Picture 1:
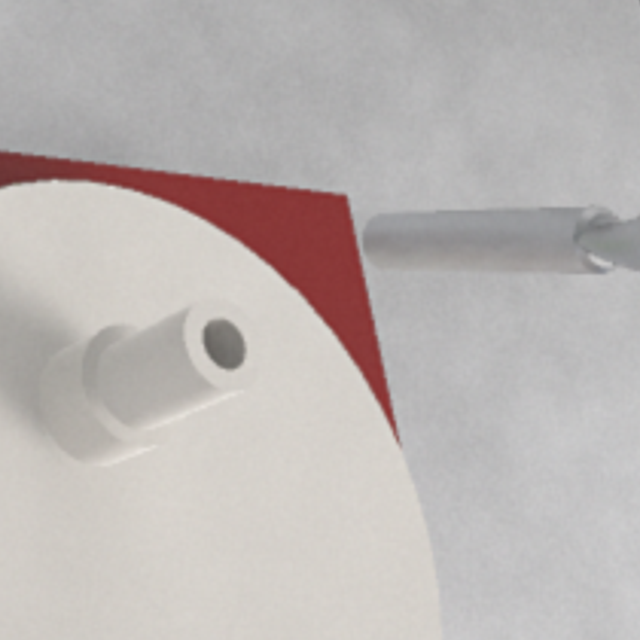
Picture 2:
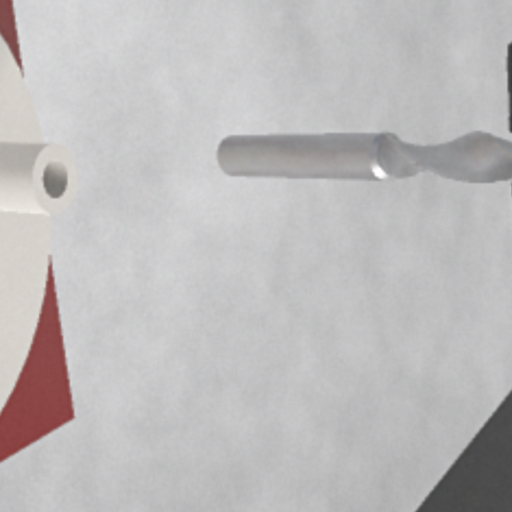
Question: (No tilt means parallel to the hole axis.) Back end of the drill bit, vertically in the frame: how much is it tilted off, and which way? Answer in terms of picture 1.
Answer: 15°, down
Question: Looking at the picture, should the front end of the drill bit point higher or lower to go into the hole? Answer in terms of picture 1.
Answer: lower
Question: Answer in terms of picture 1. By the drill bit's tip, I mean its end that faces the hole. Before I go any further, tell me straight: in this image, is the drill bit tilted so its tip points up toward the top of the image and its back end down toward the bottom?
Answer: Yes
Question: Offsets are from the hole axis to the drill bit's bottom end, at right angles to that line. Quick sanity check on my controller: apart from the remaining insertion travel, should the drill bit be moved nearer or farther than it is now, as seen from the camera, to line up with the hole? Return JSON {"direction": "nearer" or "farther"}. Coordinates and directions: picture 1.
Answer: {"direction": "farther"}
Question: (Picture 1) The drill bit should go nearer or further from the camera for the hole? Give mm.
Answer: Further, 3 mm.
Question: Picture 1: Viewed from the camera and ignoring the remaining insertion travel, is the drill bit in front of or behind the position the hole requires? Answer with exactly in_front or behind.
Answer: in_front
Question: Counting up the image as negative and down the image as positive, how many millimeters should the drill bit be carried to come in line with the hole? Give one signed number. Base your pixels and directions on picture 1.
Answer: +3 mm
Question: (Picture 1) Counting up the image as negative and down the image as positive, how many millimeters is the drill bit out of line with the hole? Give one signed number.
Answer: -3 mm
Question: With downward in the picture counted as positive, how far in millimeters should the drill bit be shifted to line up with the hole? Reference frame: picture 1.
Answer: +3 mm
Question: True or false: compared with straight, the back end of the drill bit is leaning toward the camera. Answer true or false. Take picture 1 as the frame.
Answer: true
